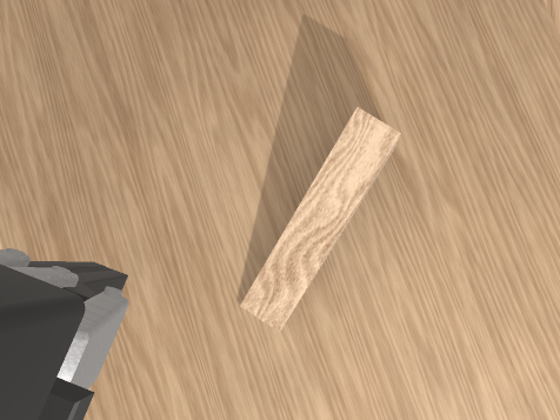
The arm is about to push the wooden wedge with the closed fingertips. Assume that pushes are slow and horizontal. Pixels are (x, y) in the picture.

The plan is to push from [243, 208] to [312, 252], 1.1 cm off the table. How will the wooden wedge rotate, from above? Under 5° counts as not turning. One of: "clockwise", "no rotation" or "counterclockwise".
counterclockwise
